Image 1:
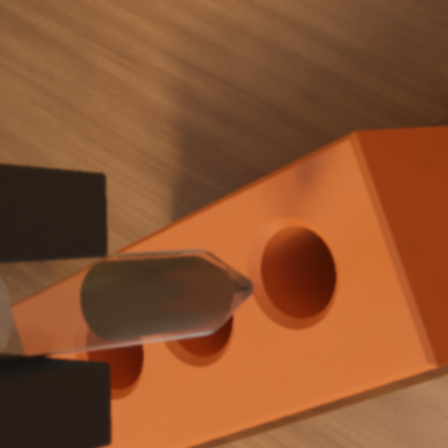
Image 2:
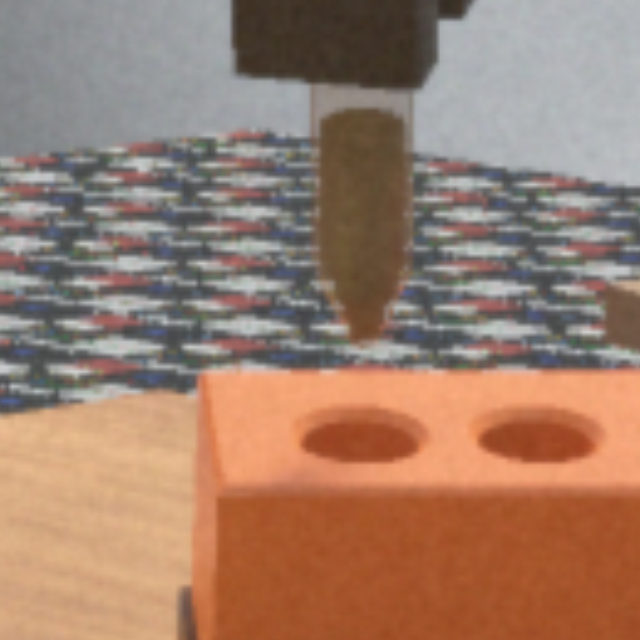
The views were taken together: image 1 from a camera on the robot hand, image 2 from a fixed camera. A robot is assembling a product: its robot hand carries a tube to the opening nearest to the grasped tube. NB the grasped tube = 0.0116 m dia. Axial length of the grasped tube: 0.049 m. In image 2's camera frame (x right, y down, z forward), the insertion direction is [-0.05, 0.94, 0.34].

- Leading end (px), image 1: (245, 287)
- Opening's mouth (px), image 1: (291, 273)
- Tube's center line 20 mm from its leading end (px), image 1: (150, 296)
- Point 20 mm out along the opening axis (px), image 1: (202, 290)
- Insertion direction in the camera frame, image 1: [0.69, -0.11, 0.72]
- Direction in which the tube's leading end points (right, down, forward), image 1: [0.66, -0.04, 0.75]
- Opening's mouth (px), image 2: (360, 434)
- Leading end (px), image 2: (364, 344)
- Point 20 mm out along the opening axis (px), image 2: (367, 275)
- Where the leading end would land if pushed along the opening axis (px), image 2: (360, 431)
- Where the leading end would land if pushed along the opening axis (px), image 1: (292, 278)
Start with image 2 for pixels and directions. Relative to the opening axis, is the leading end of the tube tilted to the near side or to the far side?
Far side
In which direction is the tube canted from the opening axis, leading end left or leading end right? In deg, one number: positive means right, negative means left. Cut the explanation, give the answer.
3
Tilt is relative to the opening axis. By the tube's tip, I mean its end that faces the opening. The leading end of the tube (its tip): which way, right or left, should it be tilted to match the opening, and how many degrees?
Left, 3°
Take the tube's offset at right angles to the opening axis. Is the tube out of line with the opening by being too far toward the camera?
No
